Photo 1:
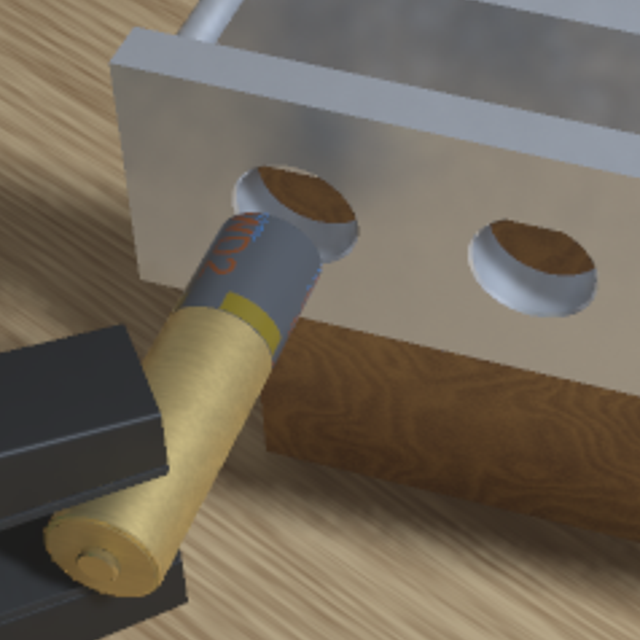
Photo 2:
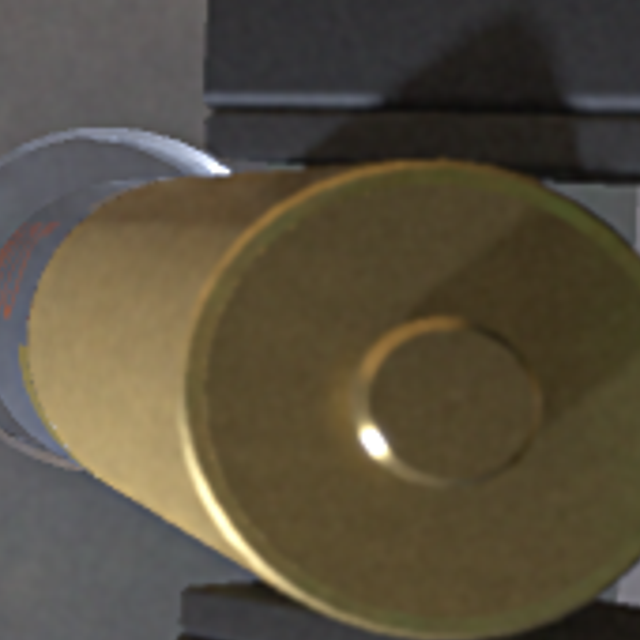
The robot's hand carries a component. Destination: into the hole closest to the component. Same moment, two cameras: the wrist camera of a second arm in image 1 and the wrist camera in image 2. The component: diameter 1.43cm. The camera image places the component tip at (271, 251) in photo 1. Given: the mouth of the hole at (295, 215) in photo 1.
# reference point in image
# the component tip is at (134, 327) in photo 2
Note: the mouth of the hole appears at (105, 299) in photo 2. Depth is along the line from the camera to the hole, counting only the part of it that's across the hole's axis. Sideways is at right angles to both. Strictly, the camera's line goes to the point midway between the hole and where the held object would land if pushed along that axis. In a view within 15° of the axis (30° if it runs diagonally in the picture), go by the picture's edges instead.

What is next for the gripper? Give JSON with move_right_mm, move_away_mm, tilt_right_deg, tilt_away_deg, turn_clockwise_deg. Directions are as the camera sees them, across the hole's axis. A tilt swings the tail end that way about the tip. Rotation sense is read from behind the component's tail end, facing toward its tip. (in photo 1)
{"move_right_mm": 0.5, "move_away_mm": 0.9, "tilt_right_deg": 0, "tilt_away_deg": 0, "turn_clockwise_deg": 0}
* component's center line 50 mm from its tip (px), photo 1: (101, 559)
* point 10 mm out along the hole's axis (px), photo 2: (140, 307)
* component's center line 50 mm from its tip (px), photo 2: (437, 400)
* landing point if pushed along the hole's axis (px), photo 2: (106, 320)
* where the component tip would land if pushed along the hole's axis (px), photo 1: (294, 209)
